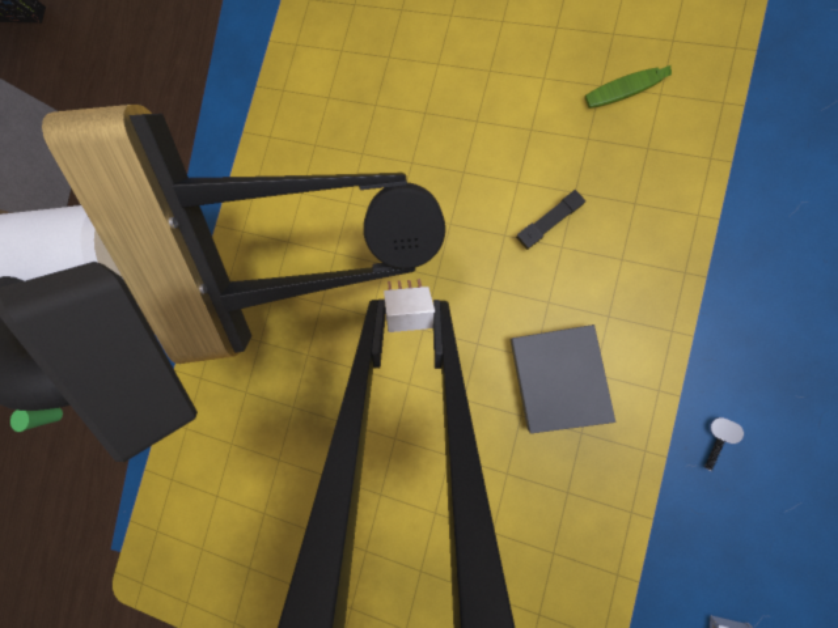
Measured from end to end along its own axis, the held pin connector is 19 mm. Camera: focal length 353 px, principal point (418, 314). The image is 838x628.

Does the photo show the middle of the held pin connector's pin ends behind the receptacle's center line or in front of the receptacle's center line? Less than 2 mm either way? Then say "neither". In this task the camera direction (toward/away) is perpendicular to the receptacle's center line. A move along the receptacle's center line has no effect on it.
in front

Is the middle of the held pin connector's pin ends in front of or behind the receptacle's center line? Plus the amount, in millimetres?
5 mm in front

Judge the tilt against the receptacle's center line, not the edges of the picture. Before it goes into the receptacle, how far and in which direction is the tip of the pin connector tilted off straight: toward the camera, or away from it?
12.5° toward the camera

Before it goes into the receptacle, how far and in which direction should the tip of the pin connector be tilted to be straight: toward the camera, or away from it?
12.5° away from the camera

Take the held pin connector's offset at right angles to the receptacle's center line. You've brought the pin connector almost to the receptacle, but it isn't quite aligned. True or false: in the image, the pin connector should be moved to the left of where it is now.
False

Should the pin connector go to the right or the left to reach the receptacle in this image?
The right

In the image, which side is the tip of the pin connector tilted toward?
Left

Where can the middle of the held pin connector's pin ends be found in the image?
(404, 285)

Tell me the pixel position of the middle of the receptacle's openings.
(406, 244)

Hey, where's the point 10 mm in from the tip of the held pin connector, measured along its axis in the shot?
(407, 303)

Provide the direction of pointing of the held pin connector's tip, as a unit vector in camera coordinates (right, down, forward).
[-0.15, -0.68, 0.72]

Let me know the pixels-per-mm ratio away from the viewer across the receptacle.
1.9

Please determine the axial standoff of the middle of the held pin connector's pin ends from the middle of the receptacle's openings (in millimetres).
58

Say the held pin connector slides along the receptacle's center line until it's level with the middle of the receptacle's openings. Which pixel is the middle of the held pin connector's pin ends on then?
(403, 233)
